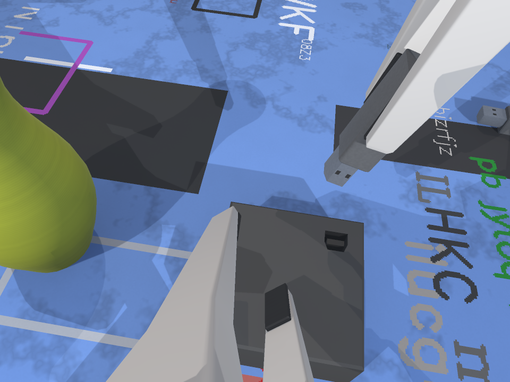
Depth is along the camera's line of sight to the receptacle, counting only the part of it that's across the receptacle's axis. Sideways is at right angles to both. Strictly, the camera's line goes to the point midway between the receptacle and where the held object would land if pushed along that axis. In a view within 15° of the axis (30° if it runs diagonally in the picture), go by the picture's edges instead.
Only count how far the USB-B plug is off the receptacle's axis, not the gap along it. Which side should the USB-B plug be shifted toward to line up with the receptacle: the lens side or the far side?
the lens side

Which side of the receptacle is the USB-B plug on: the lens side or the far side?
the far side

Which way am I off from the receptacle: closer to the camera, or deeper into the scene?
Deeper into the scene.

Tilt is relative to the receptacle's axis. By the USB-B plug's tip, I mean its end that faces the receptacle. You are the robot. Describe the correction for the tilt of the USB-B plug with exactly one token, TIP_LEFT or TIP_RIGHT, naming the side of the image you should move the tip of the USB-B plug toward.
TIP_RIGHT

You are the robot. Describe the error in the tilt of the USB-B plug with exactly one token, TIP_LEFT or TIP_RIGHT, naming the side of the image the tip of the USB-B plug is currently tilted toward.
TIP_LEFT

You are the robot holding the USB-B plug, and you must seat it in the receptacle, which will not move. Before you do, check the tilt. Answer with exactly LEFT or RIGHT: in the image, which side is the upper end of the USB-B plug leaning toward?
RIGHT

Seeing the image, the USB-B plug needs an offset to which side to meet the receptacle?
The right

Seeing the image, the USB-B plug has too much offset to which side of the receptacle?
The left

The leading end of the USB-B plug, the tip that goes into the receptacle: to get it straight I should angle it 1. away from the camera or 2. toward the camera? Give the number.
1
